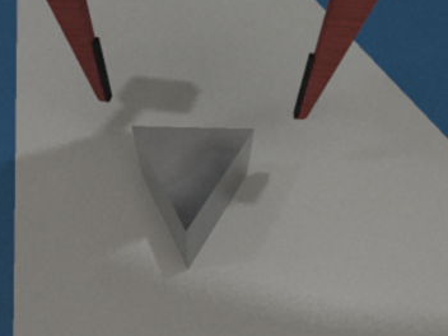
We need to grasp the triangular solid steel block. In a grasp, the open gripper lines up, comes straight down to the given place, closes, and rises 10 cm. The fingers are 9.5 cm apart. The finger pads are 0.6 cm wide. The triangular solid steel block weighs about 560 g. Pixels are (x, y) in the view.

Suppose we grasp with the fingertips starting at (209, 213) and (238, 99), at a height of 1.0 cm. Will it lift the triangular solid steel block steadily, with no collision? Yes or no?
No
